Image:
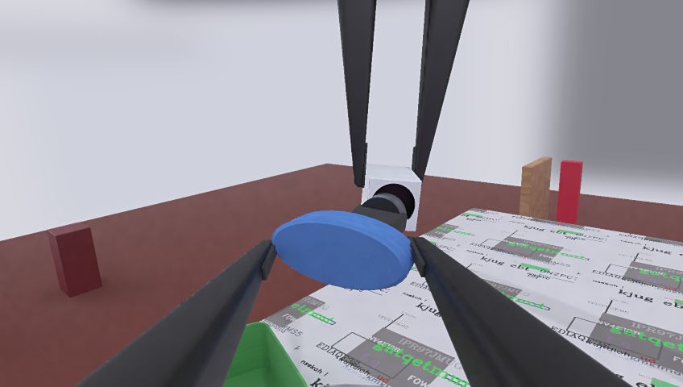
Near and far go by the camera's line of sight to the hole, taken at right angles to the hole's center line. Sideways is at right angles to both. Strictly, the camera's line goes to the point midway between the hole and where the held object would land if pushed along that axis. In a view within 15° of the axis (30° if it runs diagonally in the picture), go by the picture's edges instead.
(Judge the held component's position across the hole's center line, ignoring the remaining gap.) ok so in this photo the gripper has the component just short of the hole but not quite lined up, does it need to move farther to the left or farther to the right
farther to the right

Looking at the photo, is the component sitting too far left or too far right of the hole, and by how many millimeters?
Too far left, 4.8 mm

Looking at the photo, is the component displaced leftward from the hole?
Yes

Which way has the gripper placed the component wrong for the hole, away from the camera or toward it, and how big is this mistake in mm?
Toward the camera, 3.5 mm.

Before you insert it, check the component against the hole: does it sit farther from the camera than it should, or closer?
Closer

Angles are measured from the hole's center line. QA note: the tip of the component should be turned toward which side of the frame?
Left

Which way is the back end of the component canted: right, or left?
It's canted left.

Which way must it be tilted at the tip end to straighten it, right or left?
left

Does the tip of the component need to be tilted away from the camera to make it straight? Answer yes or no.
no

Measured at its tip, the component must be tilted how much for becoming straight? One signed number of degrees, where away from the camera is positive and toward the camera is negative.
-12°
